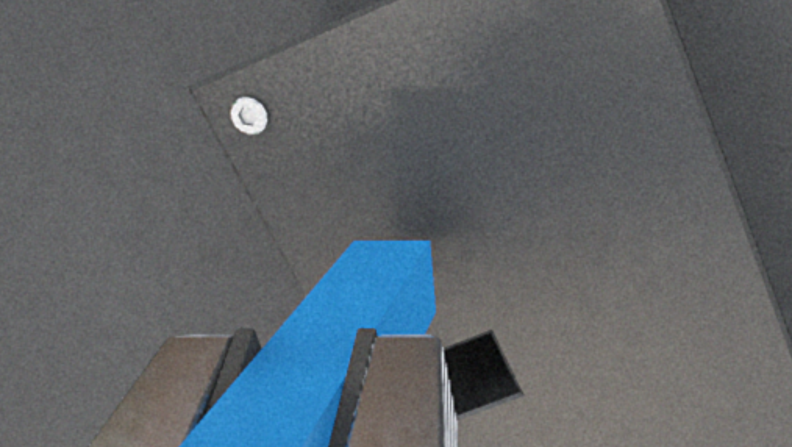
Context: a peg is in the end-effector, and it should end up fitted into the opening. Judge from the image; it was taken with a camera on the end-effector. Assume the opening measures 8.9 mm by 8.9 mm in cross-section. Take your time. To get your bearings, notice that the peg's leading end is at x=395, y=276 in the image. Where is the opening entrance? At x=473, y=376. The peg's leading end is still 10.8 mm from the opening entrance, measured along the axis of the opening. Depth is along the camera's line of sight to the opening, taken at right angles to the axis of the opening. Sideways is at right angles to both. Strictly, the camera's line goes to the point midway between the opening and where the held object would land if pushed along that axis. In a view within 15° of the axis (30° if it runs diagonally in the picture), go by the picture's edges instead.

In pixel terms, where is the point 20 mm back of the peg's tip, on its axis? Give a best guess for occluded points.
x=352, y=342
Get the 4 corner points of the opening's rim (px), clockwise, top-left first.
x=426, y=358, x=490, y=333, x=519, y=394, x=457, y=417
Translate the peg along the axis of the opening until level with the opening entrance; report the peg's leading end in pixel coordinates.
x=414, y=248
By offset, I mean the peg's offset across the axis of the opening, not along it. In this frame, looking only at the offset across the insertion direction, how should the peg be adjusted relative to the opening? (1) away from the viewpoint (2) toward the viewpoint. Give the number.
1
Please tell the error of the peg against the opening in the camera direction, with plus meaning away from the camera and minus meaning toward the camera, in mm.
-12.1 mm
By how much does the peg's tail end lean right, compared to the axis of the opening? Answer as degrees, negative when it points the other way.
0
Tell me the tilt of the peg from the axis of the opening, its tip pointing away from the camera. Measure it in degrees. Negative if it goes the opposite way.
0
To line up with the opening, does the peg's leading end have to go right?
Yes
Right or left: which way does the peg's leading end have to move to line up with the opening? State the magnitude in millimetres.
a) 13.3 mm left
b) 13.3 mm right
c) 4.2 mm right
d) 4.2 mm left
b
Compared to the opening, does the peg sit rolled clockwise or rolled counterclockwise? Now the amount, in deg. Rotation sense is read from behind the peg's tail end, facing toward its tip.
22 degrees clockwise
